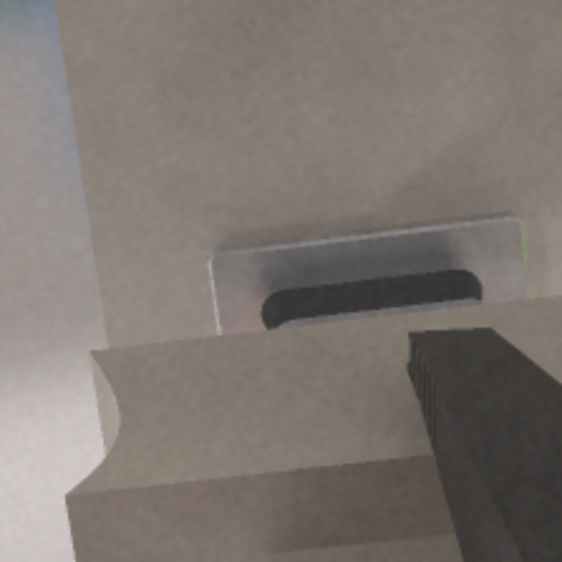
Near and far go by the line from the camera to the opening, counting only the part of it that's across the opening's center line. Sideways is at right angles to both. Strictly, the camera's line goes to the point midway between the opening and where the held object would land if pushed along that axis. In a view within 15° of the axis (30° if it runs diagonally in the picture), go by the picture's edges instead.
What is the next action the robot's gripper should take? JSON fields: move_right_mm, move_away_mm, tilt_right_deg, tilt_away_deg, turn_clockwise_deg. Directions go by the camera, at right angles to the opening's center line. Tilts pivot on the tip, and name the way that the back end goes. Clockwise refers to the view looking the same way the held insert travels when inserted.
{"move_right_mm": 0.0, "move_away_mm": 0.1, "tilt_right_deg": 0, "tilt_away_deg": 0, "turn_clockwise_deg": 0}
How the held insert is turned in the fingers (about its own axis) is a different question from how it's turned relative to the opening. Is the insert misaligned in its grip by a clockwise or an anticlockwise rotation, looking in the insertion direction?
Anticlockwise
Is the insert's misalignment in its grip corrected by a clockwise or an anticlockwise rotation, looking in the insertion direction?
Clockwise
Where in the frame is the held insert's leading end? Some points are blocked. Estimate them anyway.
[382, 331]
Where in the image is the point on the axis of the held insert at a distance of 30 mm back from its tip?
[435, 474]
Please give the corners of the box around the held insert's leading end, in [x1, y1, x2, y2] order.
[271, 296, 493, 366]
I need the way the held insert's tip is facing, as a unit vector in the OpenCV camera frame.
[0.04, -0.17, 0.98]
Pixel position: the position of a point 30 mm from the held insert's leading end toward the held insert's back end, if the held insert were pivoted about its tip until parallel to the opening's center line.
[434, 472]
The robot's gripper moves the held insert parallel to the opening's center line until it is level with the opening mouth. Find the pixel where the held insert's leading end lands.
[371, 302]
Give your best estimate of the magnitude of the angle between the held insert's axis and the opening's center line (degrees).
0 degrees
